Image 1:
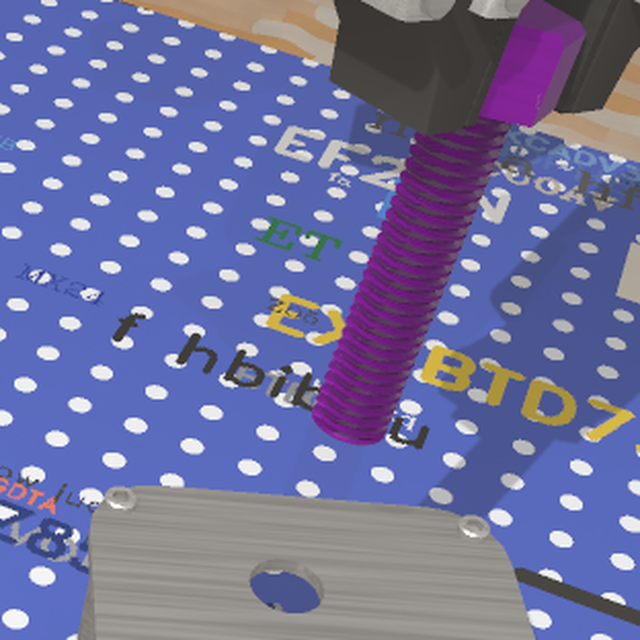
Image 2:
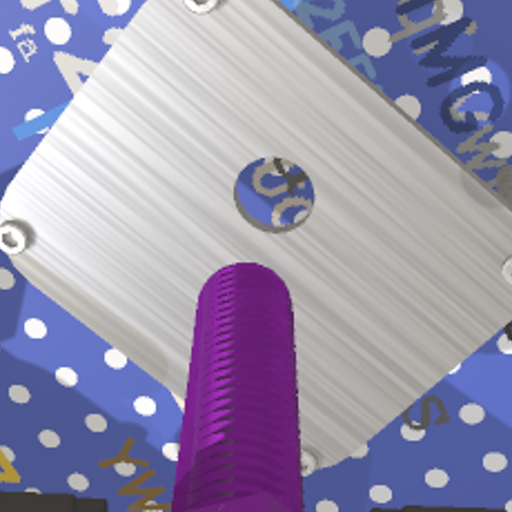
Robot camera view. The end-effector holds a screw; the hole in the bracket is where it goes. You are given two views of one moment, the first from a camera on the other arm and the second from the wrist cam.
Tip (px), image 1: (347, 425)
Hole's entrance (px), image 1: (286, 585)
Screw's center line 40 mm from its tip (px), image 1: (442, 182)
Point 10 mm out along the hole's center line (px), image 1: (301, 542)
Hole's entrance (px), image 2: (273, 195)
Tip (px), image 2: (245, 303)
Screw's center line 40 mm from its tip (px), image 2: (238, 499)
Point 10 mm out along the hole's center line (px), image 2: (263, 222)
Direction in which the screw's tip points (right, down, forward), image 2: [0.02, -0.45, 0.89]
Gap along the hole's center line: 34.2 mm
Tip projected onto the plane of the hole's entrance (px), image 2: (284, 197)
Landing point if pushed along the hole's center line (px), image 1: (294, 582)
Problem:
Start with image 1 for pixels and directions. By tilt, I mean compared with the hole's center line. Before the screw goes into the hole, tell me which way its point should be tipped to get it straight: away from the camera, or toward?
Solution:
Away
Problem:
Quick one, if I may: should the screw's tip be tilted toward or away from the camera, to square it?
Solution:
Away
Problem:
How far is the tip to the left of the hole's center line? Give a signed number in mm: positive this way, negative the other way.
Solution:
-1.0
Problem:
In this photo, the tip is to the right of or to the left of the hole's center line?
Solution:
Right
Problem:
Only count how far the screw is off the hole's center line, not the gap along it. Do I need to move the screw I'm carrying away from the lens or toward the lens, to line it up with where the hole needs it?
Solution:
I need to move it toward the lens.
